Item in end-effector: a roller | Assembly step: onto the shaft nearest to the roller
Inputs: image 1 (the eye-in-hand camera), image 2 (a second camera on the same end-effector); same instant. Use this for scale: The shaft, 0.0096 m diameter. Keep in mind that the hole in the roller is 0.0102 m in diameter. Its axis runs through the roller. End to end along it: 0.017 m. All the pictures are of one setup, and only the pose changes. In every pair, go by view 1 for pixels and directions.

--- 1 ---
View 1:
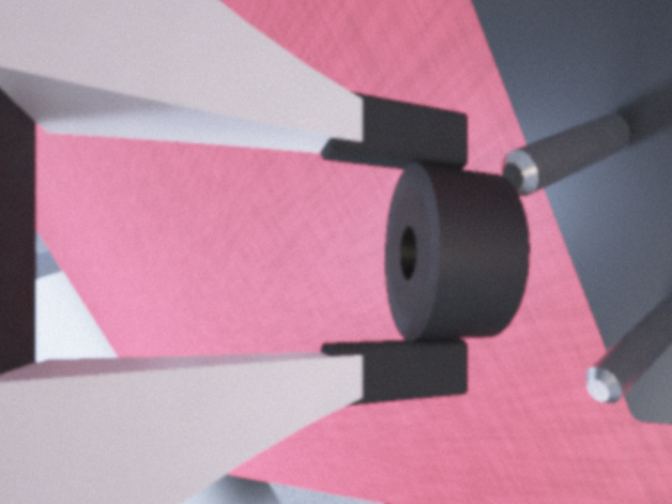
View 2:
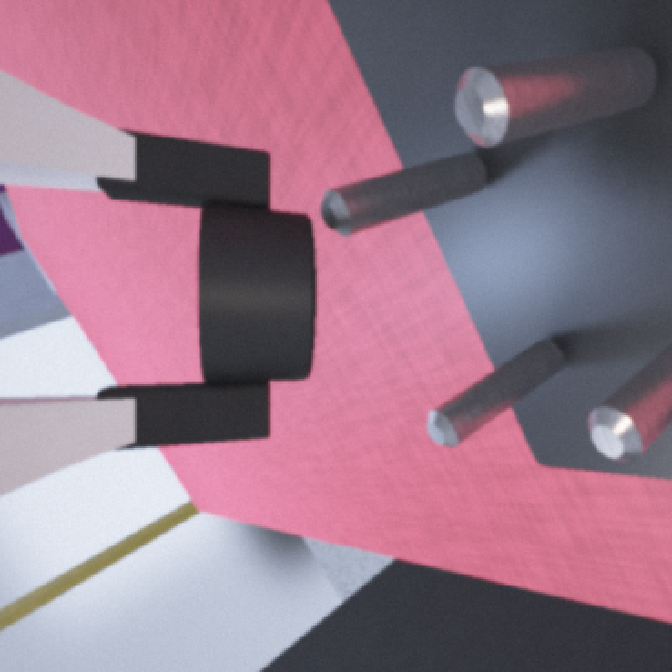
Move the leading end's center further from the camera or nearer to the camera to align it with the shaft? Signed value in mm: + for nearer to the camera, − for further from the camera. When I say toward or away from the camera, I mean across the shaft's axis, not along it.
7
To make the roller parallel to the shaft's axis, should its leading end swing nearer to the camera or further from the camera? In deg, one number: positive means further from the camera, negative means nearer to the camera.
12
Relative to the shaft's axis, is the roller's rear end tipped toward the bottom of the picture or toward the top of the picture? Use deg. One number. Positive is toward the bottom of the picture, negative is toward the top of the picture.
-27
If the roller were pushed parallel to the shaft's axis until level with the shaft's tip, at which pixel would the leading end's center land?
(517, 241)
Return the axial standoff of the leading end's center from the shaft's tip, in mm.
9 mm

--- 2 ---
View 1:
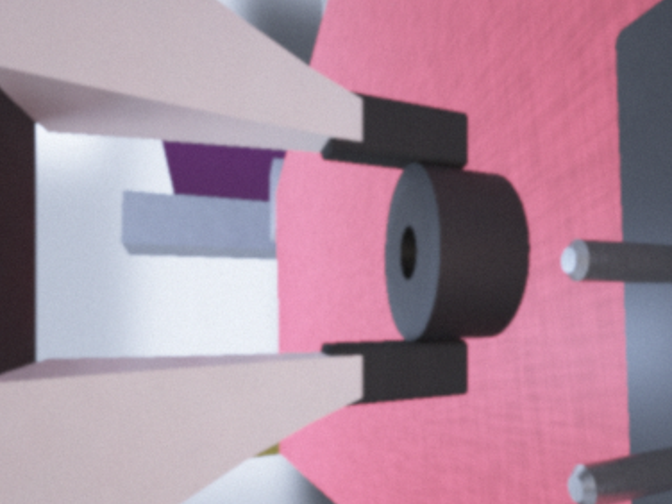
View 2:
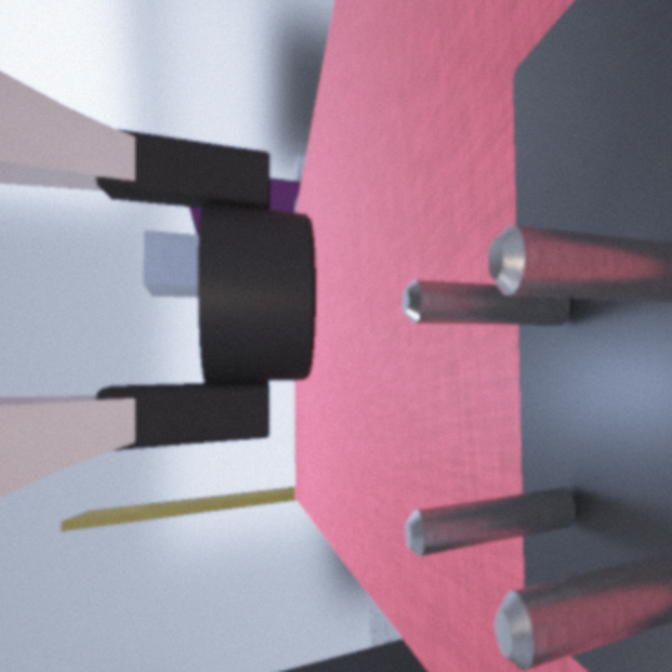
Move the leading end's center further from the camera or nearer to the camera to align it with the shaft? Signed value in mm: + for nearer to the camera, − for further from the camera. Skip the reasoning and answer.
0
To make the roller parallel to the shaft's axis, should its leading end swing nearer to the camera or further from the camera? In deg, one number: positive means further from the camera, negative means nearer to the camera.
0
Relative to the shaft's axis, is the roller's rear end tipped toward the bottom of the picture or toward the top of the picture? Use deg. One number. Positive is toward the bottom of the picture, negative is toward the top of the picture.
0
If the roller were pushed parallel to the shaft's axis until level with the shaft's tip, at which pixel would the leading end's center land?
(568, 259)
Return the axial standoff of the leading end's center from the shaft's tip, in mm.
19 mm

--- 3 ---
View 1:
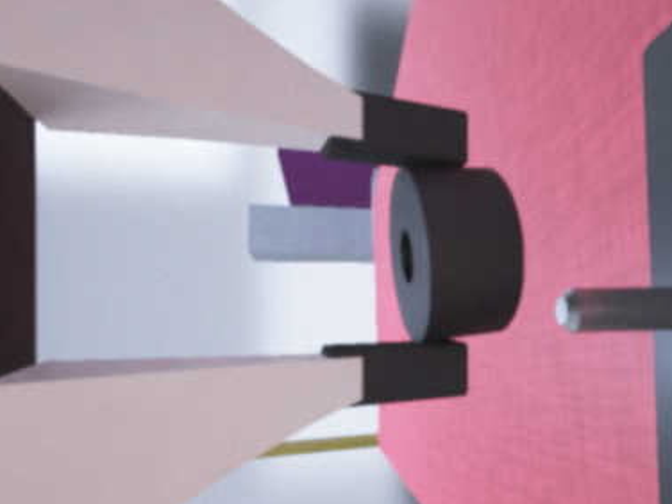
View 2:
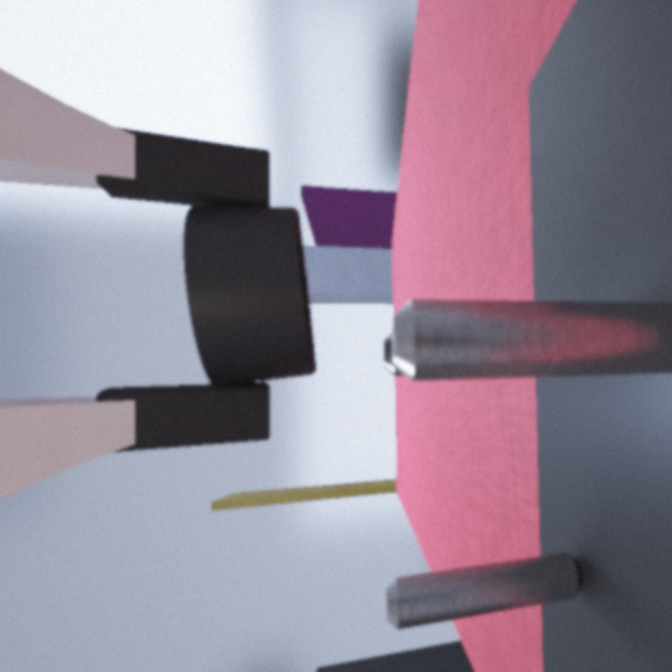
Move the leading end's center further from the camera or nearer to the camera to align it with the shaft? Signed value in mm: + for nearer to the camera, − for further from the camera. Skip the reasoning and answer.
3
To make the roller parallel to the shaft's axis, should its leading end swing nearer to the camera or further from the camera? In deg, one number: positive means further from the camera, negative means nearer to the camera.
-5
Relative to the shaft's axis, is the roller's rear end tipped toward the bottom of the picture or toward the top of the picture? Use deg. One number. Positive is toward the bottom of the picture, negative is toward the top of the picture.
5
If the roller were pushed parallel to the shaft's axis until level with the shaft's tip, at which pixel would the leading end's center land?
(555, 252)
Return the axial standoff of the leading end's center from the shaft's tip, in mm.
14 mm

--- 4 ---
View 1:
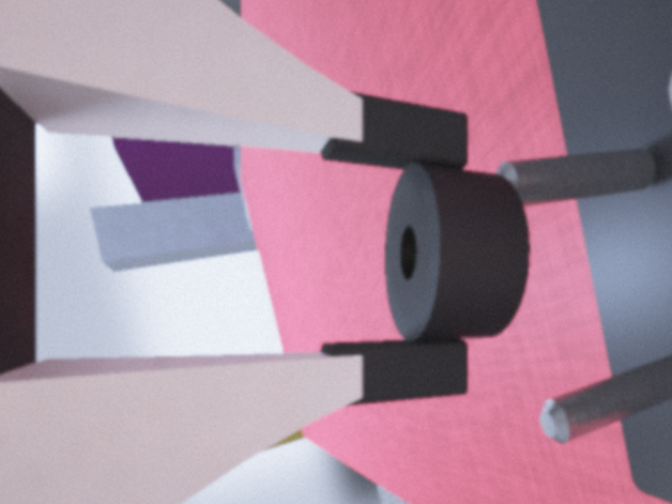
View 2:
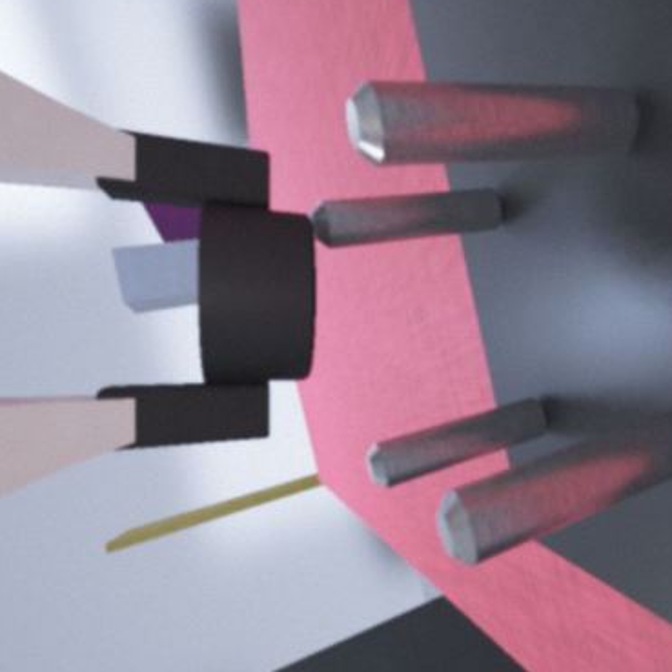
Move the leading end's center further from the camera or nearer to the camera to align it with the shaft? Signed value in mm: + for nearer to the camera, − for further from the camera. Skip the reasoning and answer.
1
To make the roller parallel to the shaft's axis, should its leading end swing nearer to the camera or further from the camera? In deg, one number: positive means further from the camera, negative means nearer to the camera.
1
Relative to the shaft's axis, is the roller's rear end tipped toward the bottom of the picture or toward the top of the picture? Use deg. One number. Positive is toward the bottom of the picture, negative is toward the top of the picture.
-12
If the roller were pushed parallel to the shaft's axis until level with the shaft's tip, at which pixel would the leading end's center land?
(506, 253)
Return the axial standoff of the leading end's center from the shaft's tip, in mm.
4 mm
